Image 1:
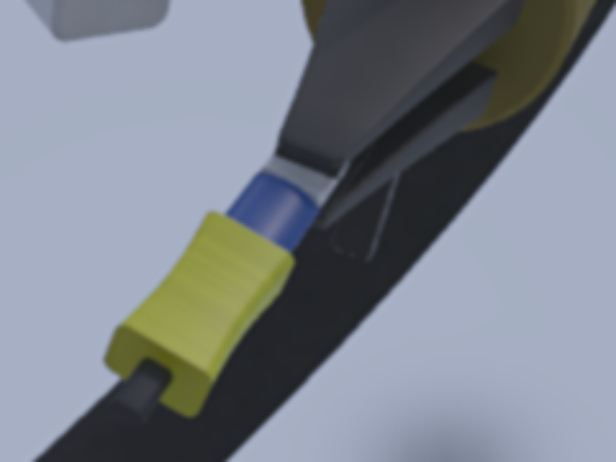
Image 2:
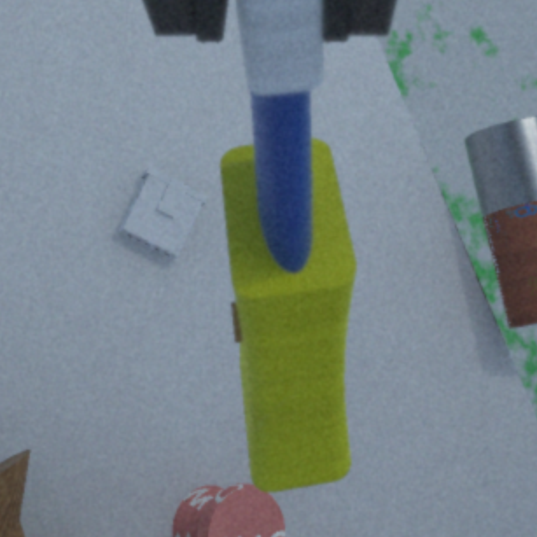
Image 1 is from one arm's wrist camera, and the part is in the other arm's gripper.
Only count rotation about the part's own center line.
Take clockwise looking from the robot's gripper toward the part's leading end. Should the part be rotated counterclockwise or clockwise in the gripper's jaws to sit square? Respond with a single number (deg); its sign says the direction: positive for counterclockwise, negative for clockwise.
-10

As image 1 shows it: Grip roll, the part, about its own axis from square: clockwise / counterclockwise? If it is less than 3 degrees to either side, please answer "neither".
Clockwise

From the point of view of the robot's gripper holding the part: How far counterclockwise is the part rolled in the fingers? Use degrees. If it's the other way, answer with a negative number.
+10
